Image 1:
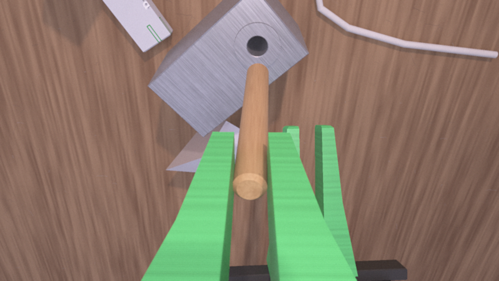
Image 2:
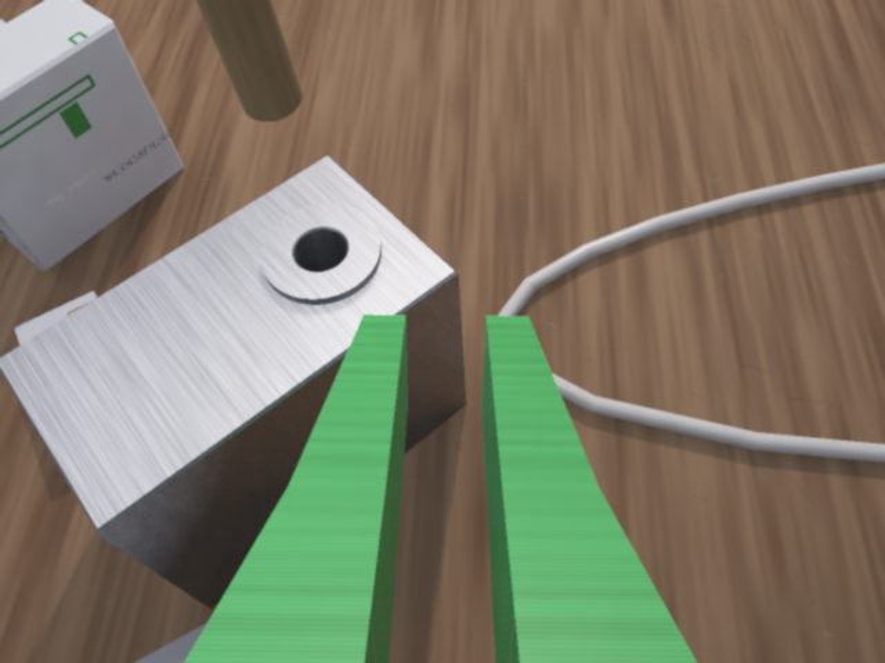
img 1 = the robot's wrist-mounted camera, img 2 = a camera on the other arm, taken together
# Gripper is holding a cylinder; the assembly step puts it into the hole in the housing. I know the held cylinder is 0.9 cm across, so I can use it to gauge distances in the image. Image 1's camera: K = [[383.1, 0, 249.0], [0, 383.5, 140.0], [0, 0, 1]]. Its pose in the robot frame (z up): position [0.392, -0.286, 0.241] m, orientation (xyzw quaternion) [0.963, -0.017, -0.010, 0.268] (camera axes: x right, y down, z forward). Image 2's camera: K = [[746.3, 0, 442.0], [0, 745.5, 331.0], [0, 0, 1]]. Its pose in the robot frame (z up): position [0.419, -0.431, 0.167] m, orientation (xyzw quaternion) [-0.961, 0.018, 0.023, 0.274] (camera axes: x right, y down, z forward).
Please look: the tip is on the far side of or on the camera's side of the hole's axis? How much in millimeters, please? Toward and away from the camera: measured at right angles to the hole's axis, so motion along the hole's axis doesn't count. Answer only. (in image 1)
0 mm
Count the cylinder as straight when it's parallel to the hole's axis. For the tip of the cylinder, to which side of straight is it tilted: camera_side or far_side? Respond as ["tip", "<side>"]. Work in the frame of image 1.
["tip", "camera_side"]
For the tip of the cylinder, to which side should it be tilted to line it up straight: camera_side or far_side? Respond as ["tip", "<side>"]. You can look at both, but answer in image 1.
["tip", "far_side"]
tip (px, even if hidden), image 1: (257, 72)
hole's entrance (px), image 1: (257, 46)
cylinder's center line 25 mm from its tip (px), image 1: (255, 101)
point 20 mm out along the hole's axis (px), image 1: (257, 60)
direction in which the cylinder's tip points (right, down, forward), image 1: [0.05, -0.55, 0.83]
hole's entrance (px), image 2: (320, 249)
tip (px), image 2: (274, 105)
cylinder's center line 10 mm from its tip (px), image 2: (253, 50)
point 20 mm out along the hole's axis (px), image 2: (297, 174)
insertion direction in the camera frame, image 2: [0.05, 0.53, 0.85]
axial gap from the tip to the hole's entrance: 34 mm
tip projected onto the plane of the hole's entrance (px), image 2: (320, 249)
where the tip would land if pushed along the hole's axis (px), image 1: (257, 46)
